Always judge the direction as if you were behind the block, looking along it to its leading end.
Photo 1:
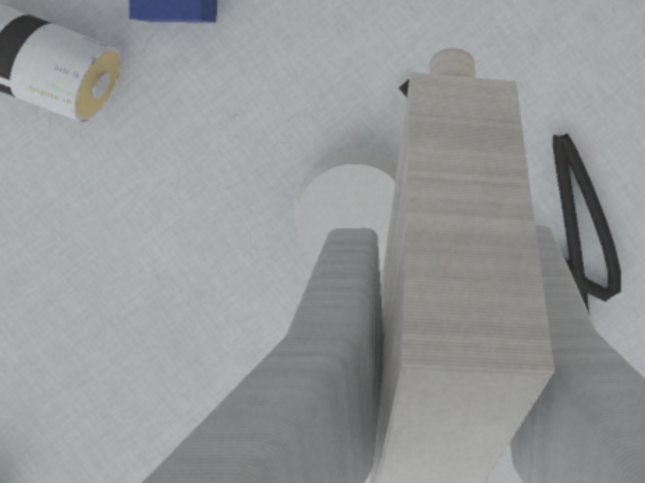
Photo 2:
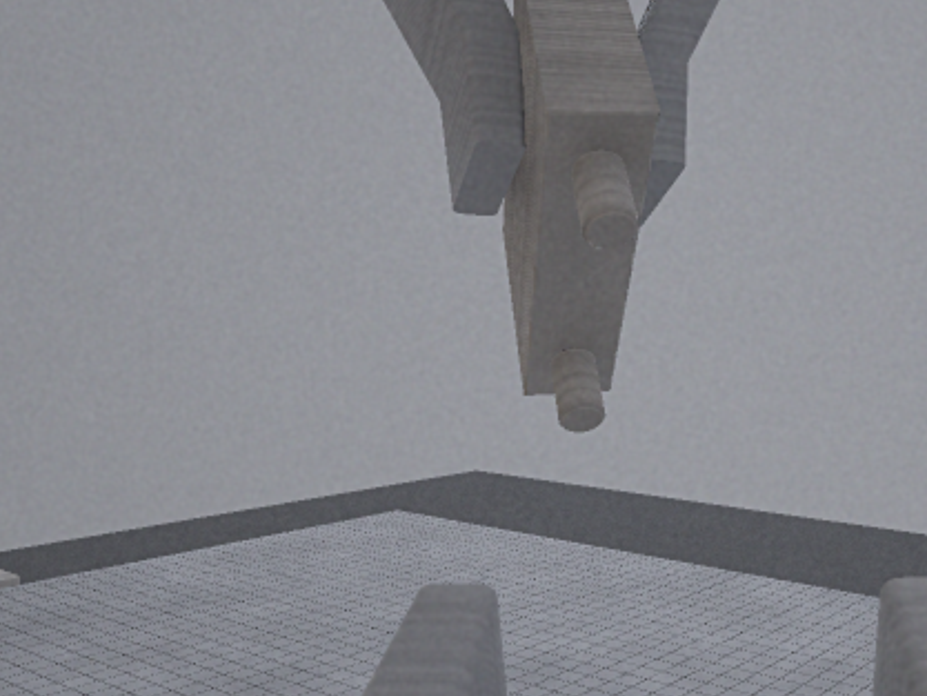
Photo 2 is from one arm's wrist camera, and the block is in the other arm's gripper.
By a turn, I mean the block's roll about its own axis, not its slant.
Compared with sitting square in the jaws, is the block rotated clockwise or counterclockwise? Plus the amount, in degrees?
8° clockwise
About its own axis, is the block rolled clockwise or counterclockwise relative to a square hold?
Clockwise
